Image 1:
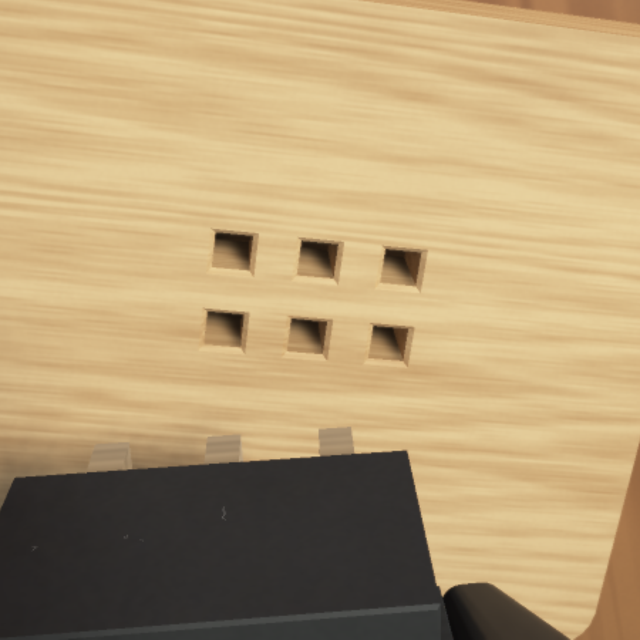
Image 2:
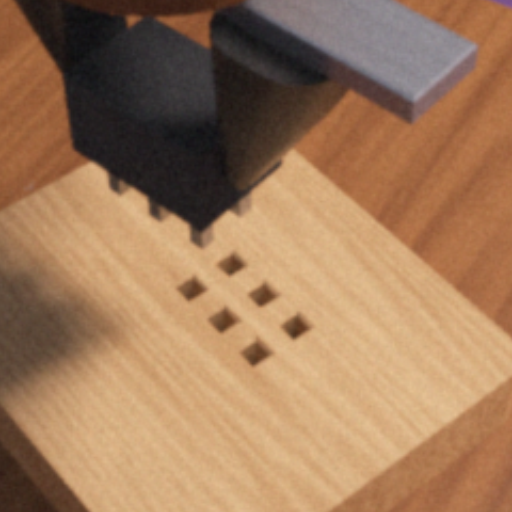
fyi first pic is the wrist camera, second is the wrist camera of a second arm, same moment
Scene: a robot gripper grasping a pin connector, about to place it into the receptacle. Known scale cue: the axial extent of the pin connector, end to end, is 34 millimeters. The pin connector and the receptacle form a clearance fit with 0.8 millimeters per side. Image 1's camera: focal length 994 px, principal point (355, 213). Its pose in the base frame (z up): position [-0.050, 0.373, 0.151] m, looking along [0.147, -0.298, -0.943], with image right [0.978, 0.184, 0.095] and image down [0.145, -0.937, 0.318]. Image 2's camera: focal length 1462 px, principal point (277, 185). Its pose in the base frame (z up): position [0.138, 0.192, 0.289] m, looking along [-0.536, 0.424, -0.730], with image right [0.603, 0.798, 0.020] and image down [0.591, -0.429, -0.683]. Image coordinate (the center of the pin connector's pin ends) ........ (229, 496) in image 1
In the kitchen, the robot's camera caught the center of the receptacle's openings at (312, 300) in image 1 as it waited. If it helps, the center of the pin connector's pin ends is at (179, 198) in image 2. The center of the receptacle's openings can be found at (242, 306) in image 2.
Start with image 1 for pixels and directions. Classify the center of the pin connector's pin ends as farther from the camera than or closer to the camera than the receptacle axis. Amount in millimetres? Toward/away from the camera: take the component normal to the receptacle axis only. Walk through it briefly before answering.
Image 1: leading end at (229, 496), receptacle at (312, 300)
Image 2: leading end at (179, 198), receptacle at (242, 306)
Let g be the gap along the axis, d the offset away from image 1's camera, and s the offset to the right in image 1
s ≈ -11.3 mm
In image 1 it looks 20.2 mm out along the axis: 0.4 g + 0.91 d + 0.09 s = 20.2
In image 2 it looks 23.2 mm out along the axis: 0.62 g - 0.58 d - 0.53 s = 23.2
Solving: g = 35.1 mm, d = 7.9 mm
Answer: 7.9 mm farther
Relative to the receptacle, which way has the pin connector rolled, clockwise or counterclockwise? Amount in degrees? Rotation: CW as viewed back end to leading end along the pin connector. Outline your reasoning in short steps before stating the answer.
Across its leading end, its midline runs from (103, 505) to (353, 487)
Matched to the receptacle, that would run from (103, 487) to (352, 506)
So it's rolled about 10° counterclockwise
Answer: 10° counterclockwise
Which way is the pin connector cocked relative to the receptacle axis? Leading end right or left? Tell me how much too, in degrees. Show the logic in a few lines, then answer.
Leading end at (229, 496)
20 mm back along its center line: (219, 625)
If it were straight, that would be at (224, 624)
The difference has a component of 5.4 px left
At about 11.0 px/mm, that's 5.4 / 11.0 = 0.5 mm
Its back end leans asin(0.5 / 20) = 1° that way, so its leading end points right
Answer: 1° right
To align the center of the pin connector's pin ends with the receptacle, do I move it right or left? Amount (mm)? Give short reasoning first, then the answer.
Leading end at (229, 496), receptacle at (312, 300)
Gap along the axis ≈ 35.0 mm
Pushed straight in, it lands at (235, 354)
Its miss has a component of 78.9 px left
Scale that way ≈ 7.0 px/mm
Offset = 78.9 / 7.0 = 11.3 mm
Answer: 11.3 mm right
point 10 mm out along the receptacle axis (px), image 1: (316, 330)
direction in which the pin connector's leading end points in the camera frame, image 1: [-0.07, -0.32, 0.94]
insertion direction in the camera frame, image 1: [-0.09, -0.32, 0.94]
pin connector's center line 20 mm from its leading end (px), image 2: (175, 132)
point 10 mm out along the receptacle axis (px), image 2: (242, 279)
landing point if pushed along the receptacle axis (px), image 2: (184, 300)
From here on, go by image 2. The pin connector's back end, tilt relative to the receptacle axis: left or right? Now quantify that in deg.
1° left
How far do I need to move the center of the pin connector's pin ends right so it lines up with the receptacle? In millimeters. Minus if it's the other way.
+13.5
